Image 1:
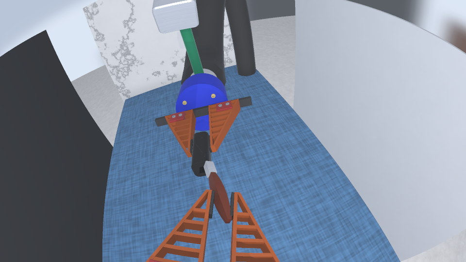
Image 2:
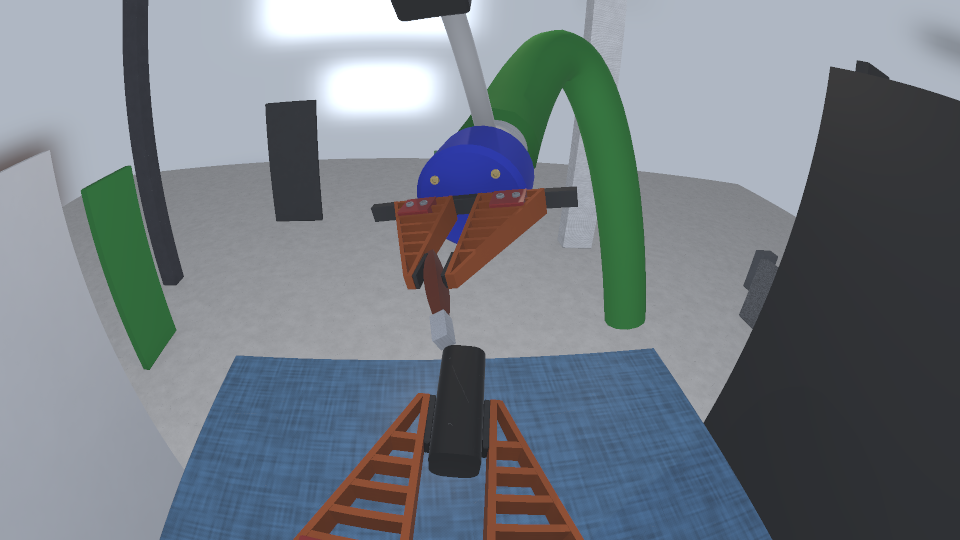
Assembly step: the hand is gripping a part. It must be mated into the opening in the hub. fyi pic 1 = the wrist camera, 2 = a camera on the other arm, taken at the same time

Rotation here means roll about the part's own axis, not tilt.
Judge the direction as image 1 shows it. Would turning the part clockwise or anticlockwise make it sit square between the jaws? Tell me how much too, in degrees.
15.9° anticlockwise

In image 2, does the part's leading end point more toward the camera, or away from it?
Toward

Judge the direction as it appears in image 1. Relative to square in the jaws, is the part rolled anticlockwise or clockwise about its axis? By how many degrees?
15.9° clockwise

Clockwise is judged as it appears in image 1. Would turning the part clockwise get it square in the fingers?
No

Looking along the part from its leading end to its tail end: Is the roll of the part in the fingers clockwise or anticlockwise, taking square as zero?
Anticlockwise
